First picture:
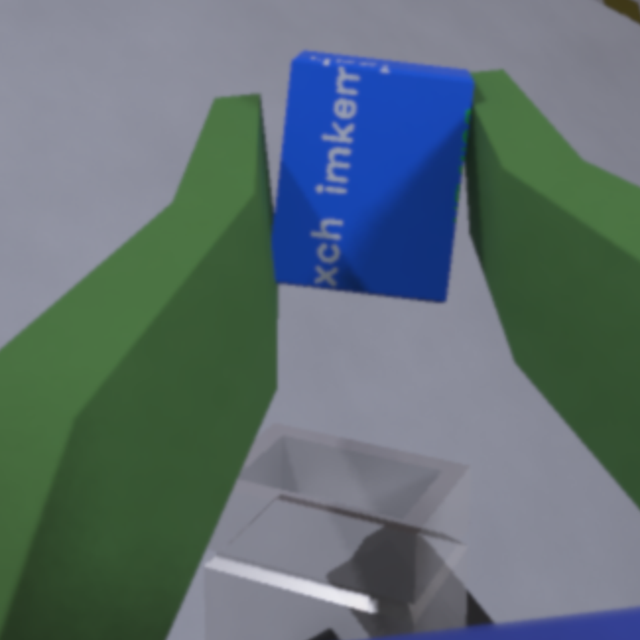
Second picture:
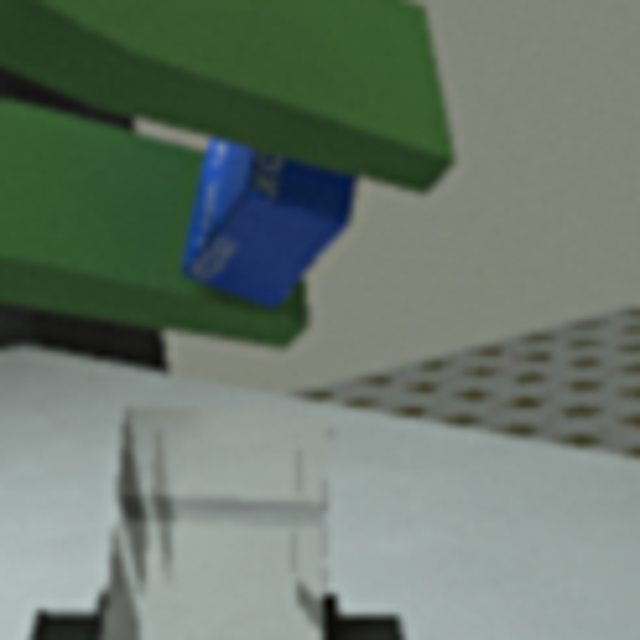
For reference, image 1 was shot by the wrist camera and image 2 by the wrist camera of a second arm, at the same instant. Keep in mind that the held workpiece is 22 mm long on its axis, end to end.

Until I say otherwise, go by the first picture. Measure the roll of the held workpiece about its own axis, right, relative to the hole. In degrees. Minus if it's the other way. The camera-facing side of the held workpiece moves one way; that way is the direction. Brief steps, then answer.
Across its leading end, its midline runs from [272, 271] to [445, 292]
Matched to the hole, that would run from [281, 264] to [439, 300]
So it's rolled about 22° right
=> +22
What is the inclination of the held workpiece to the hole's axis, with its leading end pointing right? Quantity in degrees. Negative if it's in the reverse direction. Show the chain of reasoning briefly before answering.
Leading end at [358, 282]
20 mm back along its center line: [381, 84]
If it were straight, that would be at [361, 86]
The difference has a component of 20.6 px right
At about 10.21 px/mm, that's 20.6 / 10.21 = 2.0 mm
Its tail end leans asin(2.0 / 20) = 6° that way, so its leading end points left
=> -6
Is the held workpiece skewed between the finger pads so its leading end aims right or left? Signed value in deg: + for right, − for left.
-12
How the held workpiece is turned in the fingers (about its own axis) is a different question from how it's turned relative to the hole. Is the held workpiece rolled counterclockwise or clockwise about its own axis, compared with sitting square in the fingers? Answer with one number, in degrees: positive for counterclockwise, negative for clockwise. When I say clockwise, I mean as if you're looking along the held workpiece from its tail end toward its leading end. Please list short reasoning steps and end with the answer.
Across its leading end, its midline runs from [272, 271] to [445, 292]
Square in the fingers, that would run from [271, 273] to [444, 290]
So it's rolled about 5° clockwise
=> -5
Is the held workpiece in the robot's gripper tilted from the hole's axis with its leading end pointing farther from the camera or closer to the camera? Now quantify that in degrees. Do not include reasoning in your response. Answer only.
5° closer
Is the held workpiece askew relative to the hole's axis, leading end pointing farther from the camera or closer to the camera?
closer
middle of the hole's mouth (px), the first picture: [339, 474]
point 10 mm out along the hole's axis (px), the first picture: [340, 383]
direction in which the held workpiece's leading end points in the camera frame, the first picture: [-0.12, 0.99, 0.10]
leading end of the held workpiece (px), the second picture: [260, 254]
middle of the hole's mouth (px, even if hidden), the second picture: [232, 475]
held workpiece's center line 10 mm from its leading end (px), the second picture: [279, 158]
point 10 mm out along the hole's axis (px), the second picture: [238, 367]
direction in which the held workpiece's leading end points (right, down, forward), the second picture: [-0.18, 0.86, -0.48]
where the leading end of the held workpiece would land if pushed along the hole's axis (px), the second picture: [248, 469]
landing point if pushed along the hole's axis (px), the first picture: [356, 471]
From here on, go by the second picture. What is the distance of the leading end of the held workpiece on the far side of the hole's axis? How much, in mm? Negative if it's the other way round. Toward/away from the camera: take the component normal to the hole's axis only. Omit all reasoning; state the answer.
-1.3
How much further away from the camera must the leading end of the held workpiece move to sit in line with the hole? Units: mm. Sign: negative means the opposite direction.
+1.3
